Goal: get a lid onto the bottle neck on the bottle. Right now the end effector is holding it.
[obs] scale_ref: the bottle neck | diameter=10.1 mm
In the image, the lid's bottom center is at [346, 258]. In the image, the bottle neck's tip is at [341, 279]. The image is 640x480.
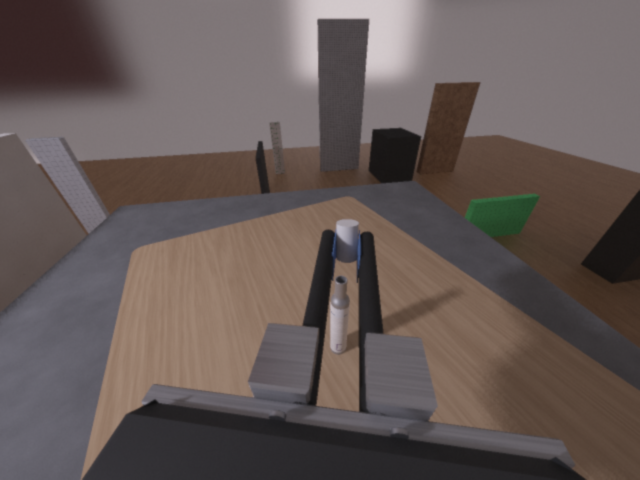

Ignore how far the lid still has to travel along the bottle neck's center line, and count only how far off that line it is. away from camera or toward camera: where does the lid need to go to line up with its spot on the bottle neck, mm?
away from camera, 16.6 mm
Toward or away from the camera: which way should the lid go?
Away from the camera
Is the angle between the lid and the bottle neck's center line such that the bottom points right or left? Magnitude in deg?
right, 2°
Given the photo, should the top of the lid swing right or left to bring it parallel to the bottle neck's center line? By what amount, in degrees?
right, 2°
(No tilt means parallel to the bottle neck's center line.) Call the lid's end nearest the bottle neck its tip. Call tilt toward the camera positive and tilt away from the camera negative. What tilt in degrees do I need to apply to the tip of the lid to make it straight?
-11°
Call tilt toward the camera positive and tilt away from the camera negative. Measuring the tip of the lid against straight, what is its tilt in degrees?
+11°
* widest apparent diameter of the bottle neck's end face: 12 px
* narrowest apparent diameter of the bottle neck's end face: 9 px
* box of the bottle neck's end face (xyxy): [335, 275, 347, 284]
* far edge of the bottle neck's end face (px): [341, 275]
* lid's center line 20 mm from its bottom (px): [347, 230]
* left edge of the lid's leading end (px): [336, 257]
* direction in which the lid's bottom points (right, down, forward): [0.02, 0.92, 0.40]
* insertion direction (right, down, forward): [0.02, 0.82, 0.57]
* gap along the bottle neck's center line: 36.3 mm
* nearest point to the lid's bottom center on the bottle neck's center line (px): [342, 243]
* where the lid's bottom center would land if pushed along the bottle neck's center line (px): [344, 295]
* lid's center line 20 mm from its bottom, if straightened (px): [348, 233]
